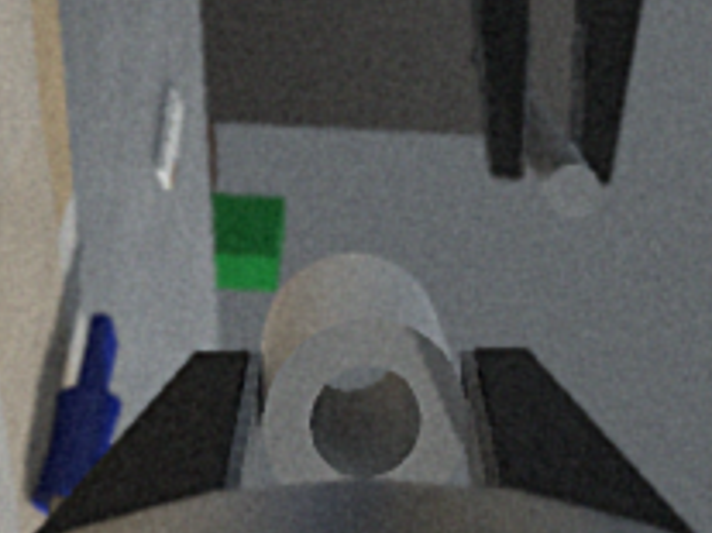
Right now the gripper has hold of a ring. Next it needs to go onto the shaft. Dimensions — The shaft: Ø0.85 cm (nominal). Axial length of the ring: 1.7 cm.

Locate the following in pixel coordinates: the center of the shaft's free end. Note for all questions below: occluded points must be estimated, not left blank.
(573, 191)

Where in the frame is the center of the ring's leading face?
(350, 341)

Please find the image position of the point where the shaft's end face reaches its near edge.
(565, 166)

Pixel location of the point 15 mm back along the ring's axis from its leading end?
(364, 413)

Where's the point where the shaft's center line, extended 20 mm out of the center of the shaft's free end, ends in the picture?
(600, 235)

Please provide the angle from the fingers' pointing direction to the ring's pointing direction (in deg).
5 degrees

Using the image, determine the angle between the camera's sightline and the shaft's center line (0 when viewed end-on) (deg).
20 degrees

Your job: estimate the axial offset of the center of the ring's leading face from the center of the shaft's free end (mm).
69.5 mm

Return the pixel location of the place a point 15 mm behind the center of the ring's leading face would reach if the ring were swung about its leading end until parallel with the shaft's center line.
(351, 415)

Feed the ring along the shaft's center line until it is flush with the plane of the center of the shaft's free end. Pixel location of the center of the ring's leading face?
(347, 150)

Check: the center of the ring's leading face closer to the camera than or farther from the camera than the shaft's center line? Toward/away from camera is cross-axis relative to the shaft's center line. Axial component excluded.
Closer

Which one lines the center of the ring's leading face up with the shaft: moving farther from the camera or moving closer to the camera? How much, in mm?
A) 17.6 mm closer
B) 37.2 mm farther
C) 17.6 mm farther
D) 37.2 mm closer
C

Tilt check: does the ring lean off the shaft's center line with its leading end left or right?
Left

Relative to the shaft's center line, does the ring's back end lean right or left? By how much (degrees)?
Right, 4 degrees

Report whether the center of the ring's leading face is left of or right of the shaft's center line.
Left
